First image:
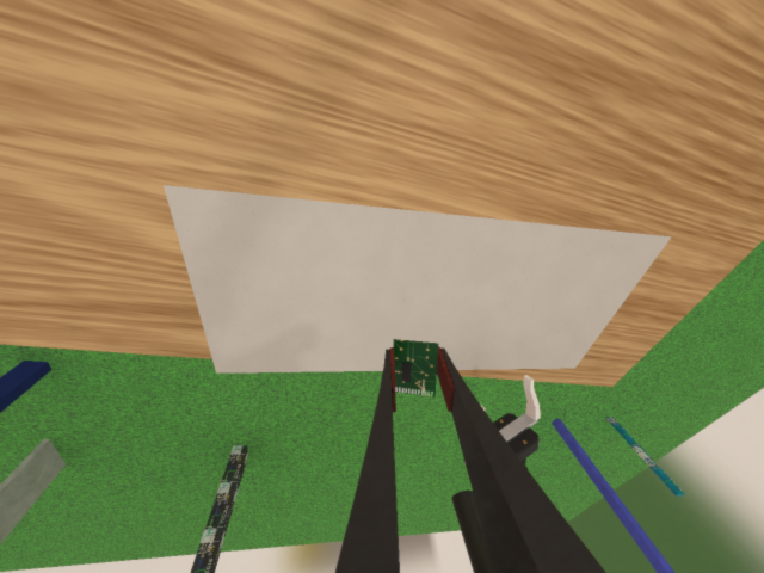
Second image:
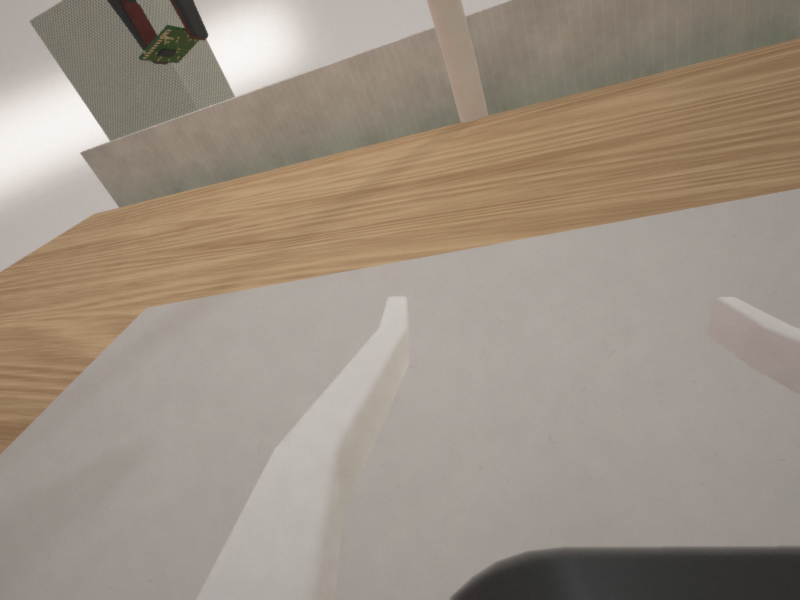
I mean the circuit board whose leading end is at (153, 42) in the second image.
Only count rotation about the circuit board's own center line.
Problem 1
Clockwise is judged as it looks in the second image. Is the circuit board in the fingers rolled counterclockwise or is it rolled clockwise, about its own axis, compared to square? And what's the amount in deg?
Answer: Counterclockwise, 11°

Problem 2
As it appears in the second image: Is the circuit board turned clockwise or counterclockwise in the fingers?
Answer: Counterclockwise

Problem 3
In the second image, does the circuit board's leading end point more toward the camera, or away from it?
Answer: Toward

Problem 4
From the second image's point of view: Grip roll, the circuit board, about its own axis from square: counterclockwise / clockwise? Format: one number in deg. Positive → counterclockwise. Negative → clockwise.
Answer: 11

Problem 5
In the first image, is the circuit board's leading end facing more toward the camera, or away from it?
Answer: Away
